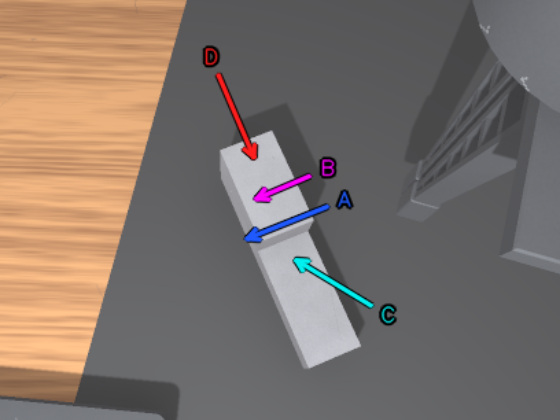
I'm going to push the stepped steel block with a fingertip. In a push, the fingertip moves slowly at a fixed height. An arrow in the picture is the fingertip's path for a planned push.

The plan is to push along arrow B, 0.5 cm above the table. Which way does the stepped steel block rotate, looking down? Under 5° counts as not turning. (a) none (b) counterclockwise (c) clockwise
b
